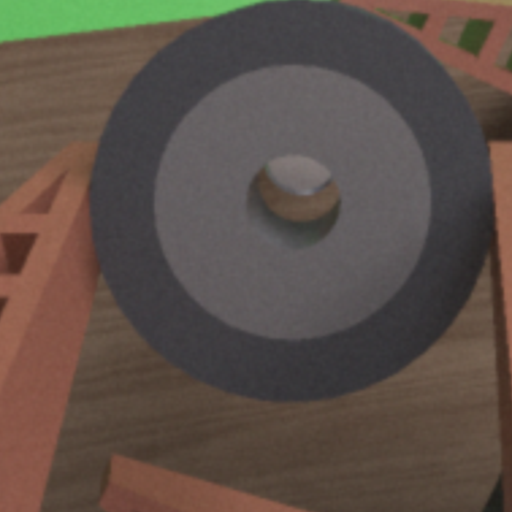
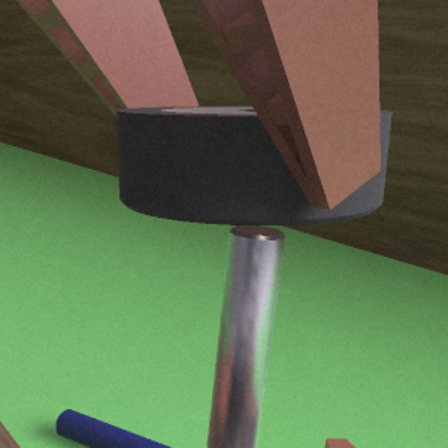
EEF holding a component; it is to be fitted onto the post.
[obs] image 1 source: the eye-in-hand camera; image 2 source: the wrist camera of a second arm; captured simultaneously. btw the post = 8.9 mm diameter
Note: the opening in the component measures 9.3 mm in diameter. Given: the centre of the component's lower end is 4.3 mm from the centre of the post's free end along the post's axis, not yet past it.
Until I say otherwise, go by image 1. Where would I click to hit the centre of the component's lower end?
x=300, y=178

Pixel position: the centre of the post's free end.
x=302, y=155

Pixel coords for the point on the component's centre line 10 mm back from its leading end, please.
x=295, y=196

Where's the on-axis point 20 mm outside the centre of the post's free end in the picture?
x=299, y=174

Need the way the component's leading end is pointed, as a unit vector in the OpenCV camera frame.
[-0.04, -0.03, 1.00]

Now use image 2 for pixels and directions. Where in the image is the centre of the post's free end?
x=257, y=230

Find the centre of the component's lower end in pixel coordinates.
x=249, y=202

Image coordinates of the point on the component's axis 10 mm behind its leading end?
x=251, y=133

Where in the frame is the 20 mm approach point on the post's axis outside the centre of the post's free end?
x=274, y=94

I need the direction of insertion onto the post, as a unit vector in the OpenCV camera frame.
[-0.08, 0.92, 0.37]

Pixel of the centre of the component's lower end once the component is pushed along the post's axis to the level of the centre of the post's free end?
x=245, y=230

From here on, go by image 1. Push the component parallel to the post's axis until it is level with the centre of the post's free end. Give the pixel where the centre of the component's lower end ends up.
x=301, y=174

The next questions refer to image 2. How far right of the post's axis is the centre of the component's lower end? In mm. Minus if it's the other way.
-2

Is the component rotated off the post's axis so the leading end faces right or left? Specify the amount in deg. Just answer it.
right, 5 deg

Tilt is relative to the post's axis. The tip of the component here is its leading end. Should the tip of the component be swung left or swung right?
It should be swung left.

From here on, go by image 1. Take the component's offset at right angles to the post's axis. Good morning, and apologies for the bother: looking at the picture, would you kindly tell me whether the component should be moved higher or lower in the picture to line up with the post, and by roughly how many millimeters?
Higher, by 2 mm

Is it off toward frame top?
No
